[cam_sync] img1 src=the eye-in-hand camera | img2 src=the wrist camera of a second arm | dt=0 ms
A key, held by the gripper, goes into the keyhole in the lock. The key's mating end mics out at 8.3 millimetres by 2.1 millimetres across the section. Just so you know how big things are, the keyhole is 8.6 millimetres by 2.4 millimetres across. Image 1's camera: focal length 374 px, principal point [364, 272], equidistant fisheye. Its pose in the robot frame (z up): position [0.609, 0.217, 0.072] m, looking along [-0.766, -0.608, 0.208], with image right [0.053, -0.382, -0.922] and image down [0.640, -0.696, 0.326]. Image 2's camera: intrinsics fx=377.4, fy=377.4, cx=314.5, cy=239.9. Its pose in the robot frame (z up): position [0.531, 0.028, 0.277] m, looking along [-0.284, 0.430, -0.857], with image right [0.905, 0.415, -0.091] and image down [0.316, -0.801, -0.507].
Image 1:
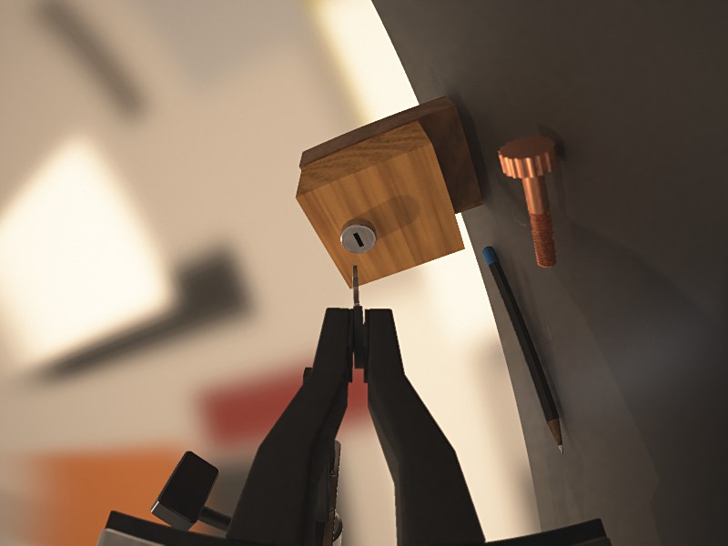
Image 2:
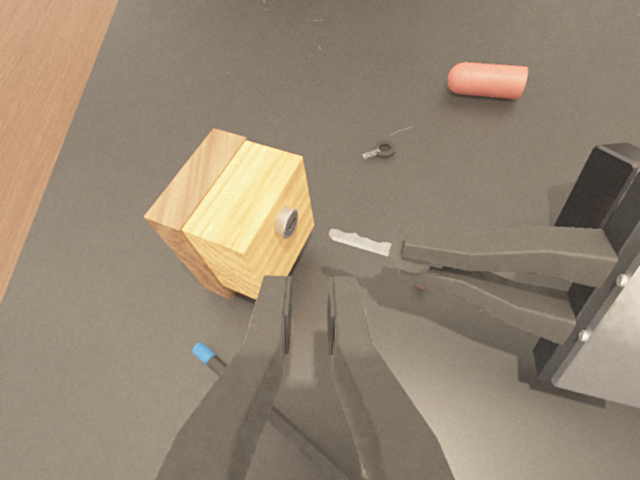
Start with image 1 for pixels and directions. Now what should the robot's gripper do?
Swing the key's tail end 3° to the far side, pivoting on its tip. Turn it 24° counterclockwise, as seen from its tail end. Move the key 2.7 mm right and 1.0 mm to the far side. Then push it straight in.

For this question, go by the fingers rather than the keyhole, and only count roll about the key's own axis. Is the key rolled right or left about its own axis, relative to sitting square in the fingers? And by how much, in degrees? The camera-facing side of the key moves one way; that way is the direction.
0°
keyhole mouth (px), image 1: [358, 239]
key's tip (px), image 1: [354, 267]
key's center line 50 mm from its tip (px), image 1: [359, 353]
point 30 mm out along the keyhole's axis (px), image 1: [361, 280]
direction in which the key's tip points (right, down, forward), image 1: [-0.05, -0.60, 0.80]
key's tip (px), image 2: [329, 232]
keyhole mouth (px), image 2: [291, 224]
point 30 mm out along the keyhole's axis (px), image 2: [342, 241]
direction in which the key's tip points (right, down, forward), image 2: [-0.93, -0.28, 0.25]
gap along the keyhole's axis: 22.1 mm
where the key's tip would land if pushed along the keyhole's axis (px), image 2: [292, 219]
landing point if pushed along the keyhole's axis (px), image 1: [353, 238]
